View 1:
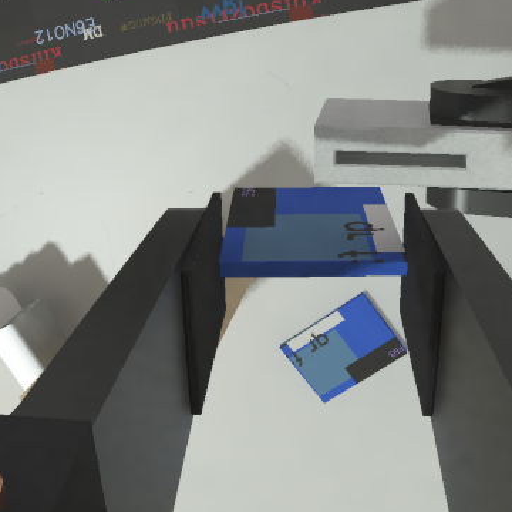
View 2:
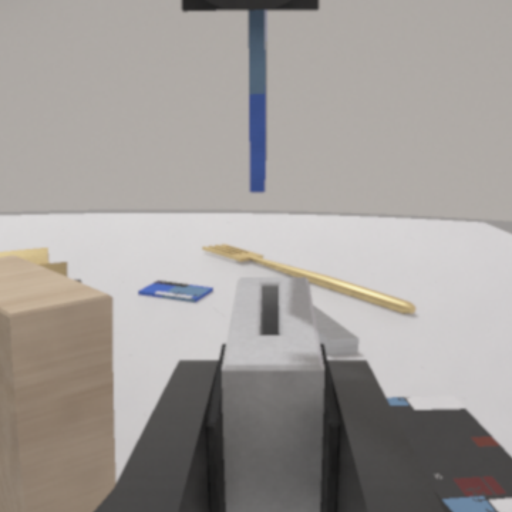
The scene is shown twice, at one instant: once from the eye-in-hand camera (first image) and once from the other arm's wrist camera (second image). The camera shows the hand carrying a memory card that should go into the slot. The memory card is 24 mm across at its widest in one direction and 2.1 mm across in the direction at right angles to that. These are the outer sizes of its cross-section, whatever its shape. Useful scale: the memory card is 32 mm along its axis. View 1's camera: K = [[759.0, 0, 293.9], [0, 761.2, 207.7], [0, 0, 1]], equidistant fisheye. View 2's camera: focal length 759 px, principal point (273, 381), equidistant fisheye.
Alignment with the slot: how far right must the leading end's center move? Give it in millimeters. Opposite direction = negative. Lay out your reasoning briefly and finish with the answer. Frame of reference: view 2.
Leading end at (258, 171), slot at (270, 305)
Gap along the axis ≈ 16.6 mm
Pushed straight in, it lands at (259, 277)
Its miss has a component of 10.4 px left
Scale that way ≈ 6.84 px/mm
Offset = 10.4 / 6.84 = 1.5 mm
Answer: 1.5
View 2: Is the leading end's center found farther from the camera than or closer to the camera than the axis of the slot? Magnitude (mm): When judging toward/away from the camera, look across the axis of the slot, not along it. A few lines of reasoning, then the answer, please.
View 2: leading end at (258, 171), slot at (270, 305)
View 1: leading end at (307, 192), slot at (401, 159)
Let g be the gap along the axis, d the offset away from view 2's camera, and s the offset to the right in view 2
s ≈ -1.5 mm
In view 2 it looks 20.4 mm out along the axis: 0.96 g + 0.29 d = 20.4
In view 1 it looks -15.7 mm across the axis (right is positive): -1.0 d + 0.06 s = -15.7
Solving: g = 16.5 mm, d = 15.6 mm
Answer: 15.6 mm farther
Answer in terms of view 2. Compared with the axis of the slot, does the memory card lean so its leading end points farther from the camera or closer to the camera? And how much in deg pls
8 degrees farther
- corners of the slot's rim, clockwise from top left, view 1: (335, 151), (467, 155), (466, 168), (335, 164)
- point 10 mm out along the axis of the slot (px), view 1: (401, 174)
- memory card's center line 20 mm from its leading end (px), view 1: (311, 236)
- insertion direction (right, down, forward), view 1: [0.12, -0.32, 0.94]
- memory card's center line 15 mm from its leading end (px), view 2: (258, 73)
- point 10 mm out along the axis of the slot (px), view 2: (269, 234)
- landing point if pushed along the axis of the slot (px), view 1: (316, 166)
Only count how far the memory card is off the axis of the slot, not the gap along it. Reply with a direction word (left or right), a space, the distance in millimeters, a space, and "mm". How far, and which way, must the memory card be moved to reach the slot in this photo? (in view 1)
right 15.3 mm
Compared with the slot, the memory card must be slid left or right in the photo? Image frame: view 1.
Right
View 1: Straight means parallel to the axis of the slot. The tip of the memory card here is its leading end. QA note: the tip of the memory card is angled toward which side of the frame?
Left
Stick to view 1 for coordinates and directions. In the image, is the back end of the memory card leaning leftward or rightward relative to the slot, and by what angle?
Rightward, 8°
